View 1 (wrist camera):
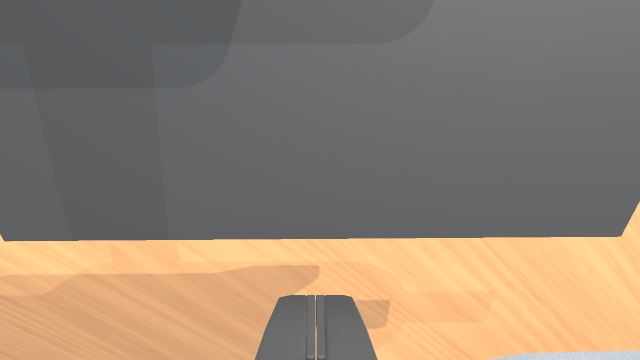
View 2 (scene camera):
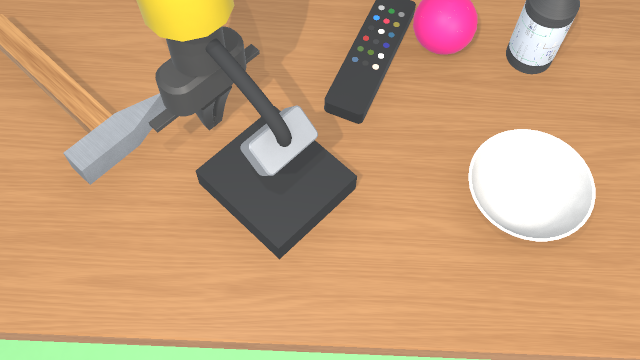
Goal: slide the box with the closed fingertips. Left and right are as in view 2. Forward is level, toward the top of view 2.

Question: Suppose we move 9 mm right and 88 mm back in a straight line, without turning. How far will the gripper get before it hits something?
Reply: About 41 mm
